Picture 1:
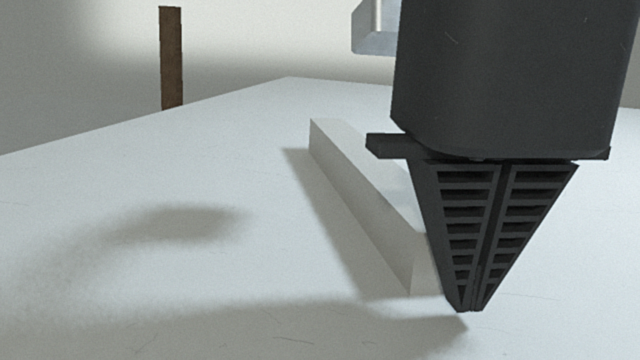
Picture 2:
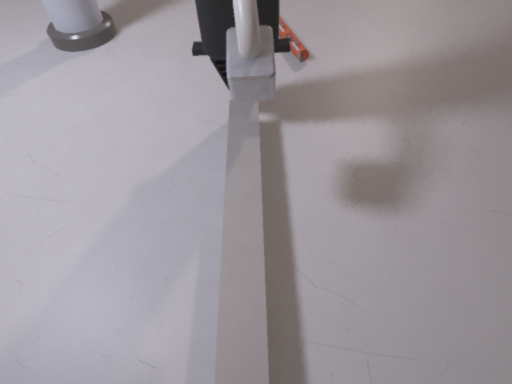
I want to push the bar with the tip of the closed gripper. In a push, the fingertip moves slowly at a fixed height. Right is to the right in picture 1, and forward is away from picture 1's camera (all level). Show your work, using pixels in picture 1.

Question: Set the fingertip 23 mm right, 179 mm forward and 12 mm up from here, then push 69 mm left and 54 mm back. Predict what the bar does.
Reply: Center of mass: (364, 177)
Path: (431, 161) to (338, 177)
Looking along the push, its line passes 2 mm left of the center of mass.
That leaves almost no lever to turn it.
Answer: It slides along with almost no turn.
